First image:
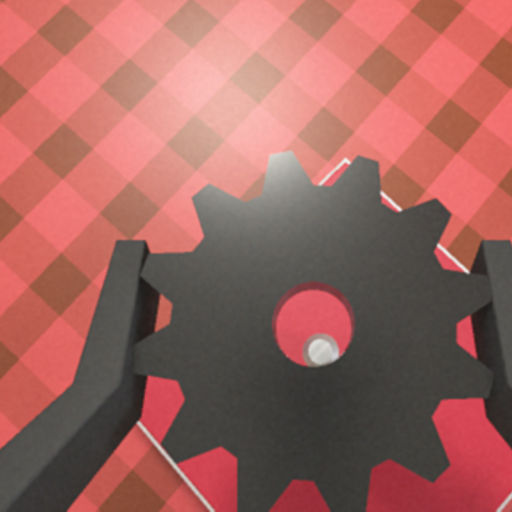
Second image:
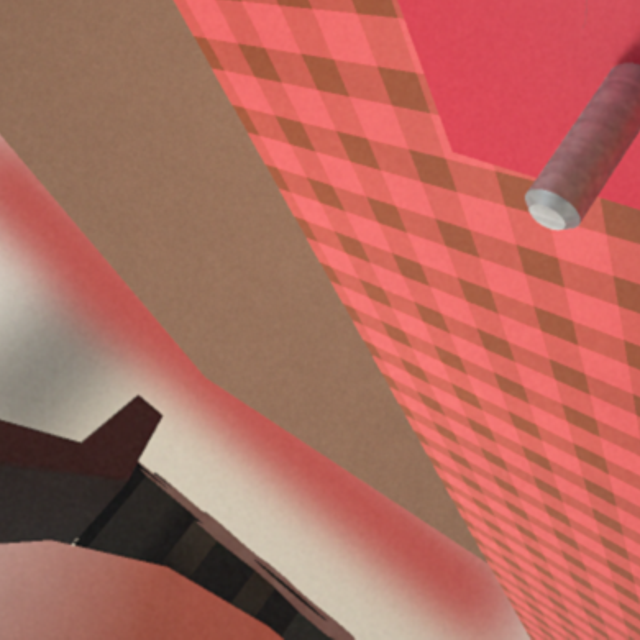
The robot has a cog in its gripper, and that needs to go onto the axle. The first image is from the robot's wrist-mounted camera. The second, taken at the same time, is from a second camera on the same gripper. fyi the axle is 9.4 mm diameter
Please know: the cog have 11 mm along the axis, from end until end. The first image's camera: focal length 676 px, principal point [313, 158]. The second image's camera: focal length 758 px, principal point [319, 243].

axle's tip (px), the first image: [320, 351]
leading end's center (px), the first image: [313, 328]
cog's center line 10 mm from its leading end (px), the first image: [313, 323]
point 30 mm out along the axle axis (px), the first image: [315, 343]
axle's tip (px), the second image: [547, 217]
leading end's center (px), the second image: [290, 589]
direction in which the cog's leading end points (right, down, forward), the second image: [0.61, -0.73, 0.32]
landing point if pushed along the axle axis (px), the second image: [542, 213]
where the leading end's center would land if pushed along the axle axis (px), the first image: [324, 351]

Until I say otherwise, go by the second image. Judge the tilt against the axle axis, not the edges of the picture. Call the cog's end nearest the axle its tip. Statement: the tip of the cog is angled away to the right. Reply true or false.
true

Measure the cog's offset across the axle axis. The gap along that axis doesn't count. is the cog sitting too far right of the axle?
no

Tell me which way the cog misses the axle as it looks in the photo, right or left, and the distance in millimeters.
Left, 0.9 millimeters

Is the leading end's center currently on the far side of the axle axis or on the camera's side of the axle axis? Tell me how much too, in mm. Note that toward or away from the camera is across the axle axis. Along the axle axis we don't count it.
0.3 mm to the camera's side

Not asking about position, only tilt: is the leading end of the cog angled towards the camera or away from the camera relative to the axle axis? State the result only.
away
